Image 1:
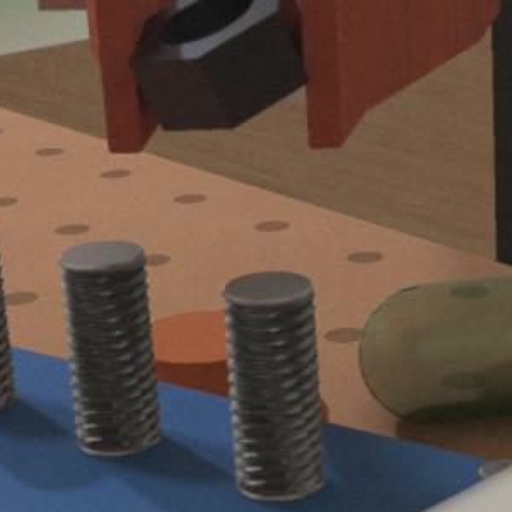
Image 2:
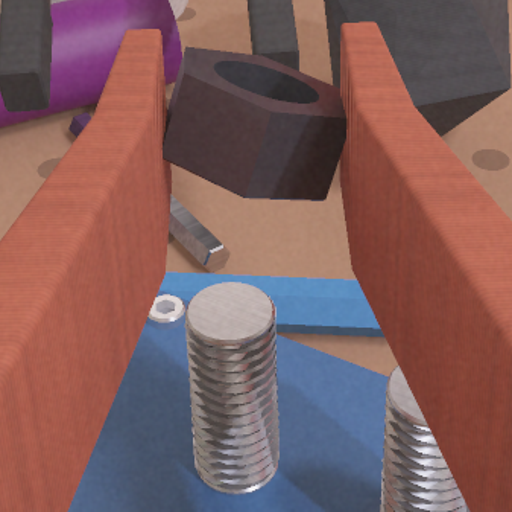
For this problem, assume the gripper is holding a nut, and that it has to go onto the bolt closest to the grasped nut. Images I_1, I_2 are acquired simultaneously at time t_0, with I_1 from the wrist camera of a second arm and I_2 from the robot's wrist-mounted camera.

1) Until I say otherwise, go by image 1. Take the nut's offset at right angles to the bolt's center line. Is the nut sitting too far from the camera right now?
Yes
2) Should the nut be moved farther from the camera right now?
No
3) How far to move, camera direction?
3 mm toward the camera.
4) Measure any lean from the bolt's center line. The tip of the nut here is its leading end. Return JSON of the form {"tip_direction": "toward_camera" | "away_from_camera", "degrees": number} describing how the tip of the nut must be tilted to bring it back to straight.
{"tip_direction": "toward_camera", "degrees": 12}
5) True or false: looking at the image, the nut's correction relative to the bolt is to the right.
True
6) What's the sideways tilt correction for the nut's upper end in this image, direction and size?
Right, 20°
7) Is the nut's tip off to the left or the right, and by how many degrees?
The right, 20°
